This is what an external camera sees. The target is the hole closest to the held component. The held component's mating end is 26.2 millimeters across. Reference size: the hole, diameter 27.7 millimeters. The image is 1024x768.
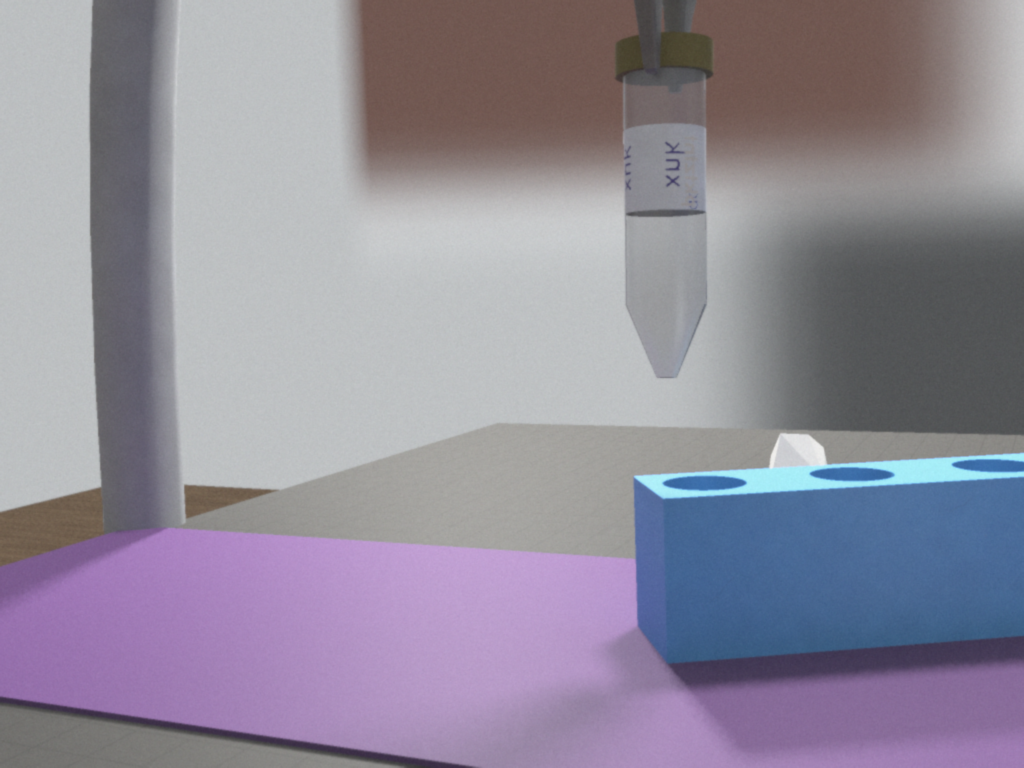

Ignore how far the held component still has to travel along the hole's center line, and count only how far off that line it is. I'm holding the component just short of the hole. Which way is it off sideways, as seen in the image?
Left.
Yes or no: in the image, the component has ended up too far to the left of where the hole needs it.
Yes
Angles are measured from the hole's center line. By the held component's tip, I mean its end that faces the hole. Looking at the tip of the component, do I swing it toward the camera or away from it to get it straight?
Away
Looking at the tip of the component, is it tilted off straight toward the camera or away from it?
Toward
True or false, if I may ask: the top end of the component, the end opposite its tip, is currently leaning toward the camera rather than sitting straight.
False
